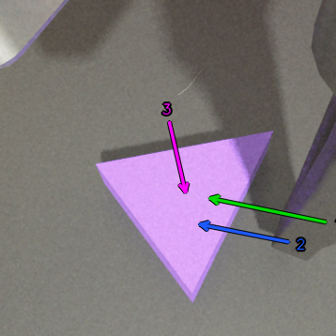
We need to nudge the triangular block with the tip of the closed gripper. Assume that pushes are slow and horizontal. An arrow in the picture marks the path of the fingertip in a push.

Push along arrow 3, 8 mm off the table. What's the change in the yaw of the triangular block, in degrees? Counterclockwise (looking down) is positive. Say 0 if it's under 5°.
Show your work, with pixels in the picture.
The push goes from (169, 122) to (185, 191).
In the picture, it goes mostly down.
The center of mass is at (188, 199).
The push's line passes through the center of mass.
Pushing down, through the center of mass, slides it with almost no turn.
Answer: 0
